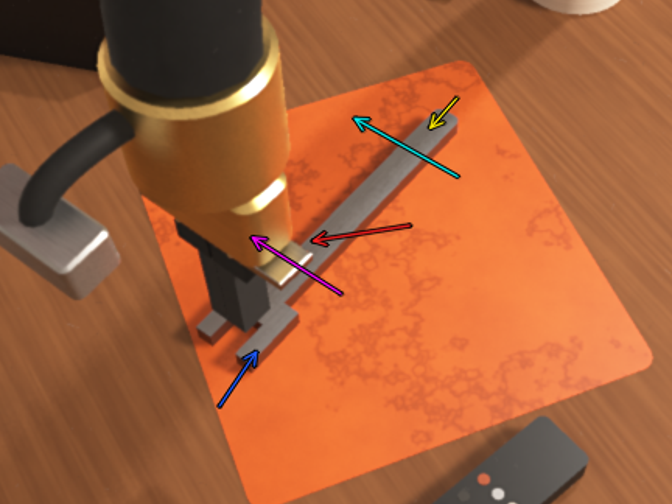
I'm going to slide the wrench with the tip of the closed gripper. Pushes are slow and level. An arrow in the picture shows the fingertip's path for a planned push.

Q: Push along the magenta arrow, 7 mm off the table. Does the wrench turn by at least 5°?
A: Yes
